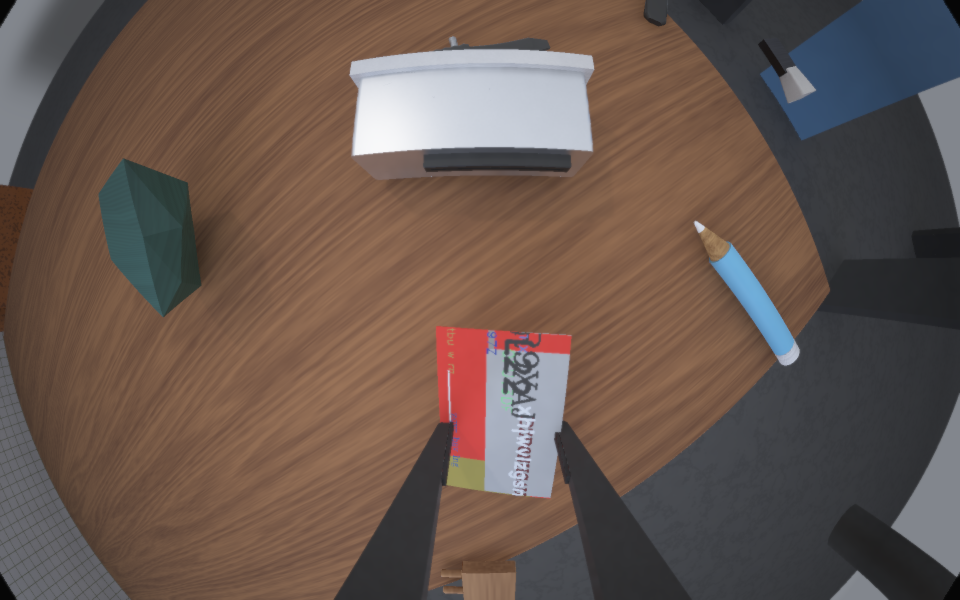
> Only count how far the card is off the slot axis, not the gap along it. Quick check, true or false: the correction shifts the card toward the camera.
False
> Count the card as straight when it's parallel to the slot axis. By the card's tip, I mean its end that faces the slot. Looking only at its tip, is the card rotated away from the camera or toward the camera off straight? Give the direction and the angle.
Toward the camera, 9.5°
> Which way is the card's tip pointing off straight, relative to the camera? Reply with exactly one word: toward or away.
toward
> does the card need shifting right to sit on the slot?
no
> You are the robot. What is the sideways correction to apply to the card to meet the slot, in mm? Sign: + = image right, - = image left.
-1.2 mm
